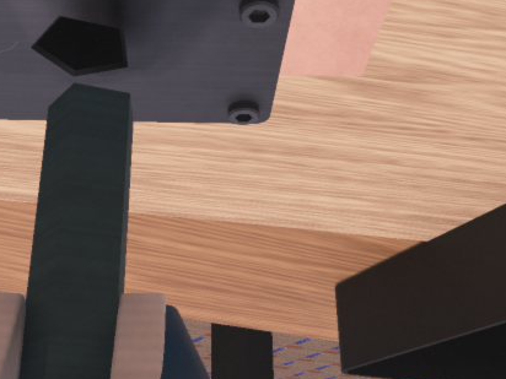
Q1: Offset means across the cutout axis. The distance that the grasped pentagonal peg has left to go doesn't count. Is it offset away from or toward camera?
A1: Away
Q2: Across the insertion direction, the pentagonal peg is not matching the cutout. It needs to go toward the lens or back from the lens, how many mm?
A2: Toward the lens, 3.8 mm.
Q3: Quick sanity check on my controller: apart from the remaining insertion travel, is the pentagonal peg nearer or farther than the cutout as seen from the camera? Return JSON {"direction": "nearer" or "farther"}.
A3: {"direction": "farther"}
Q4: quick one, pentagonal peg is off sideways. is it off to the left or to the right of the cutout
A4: to the right
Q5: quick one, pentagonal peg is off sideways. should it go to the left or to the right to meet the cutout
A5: to the left
